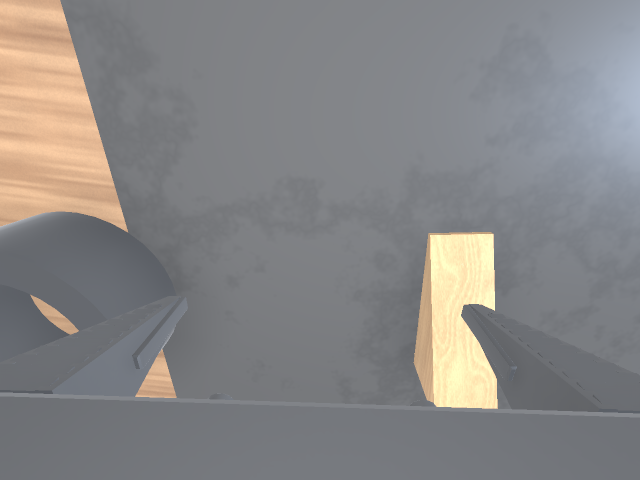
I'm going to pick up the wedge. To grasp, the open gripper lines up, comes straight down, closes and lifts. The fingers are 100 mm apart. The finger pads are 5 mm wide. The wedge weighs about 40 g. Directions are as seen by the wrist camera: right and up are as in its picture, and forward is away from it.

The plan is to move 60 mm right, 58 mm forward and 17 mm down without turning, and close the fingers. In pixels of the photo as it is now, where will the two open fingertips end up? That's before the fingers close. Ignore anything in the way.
[339, 309] and [517, 314]

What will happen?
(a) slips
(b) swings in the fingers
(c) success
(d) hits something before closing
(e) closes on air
c
